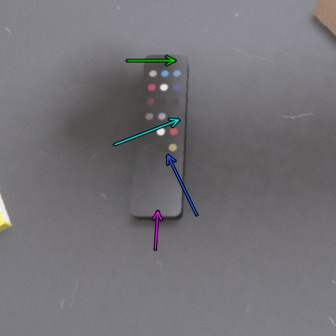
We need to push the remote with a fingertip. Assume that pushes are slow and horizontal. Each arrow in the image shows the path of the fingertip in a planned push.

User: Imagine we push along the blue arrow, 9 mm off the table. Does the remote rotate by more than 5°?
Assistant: Yes.
